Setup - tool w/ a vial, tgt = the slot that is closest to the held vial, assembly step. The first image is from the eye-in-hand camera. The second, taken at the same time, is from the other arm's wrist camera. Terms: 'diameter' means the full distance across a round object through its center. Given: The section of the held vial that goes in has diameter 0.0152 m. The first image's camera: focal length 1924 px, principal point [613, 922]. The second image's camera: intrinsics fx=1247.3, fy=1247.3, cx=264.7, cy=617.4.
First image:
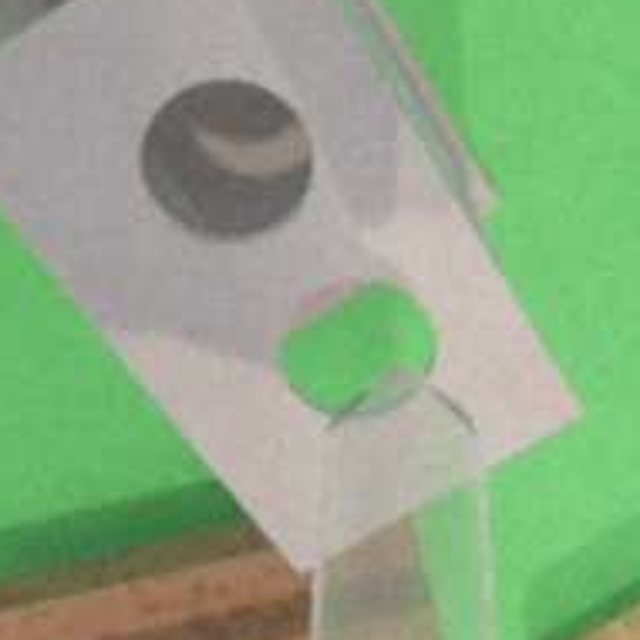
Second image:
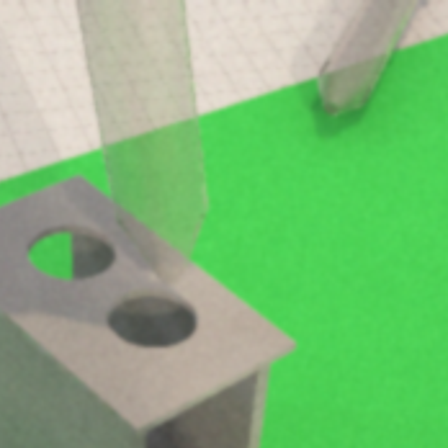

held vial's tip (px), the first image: [402, 380]
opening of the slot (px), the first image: [358, 350]
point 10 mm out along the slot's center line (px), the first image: [373, 404]
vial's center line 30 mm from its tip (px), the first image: [403, 559]
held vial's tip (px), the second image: [171, 277]
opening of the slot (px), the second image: [152, 318]
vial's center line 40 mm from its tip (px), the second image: [138, 53]
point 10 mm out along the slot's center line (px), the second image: [154, 270]
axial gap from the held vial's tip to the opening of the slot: 7.6 mm
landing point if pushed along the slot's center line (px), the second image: [169, 313]
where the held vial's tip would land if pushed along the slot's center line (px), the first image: [389, 339]
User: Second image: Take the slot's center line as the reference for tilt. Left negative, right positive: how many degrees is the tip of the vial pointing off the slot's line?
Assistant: 9°
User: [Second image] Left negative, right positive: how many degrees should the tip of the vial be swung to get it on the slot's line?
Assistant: -9°
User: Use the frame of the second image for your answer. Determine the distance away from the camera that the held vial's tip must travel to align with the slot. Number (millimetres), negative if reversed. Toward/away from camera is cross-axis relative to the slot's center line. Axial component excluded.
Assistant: -1.6
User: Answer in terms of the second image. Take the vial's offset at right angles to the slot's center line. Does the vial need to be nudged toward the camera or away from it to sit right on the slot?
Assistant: Toward it
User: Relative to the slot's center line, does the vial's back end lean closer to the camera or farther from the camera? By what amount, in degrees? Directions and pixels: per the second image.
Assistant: 0 degrees
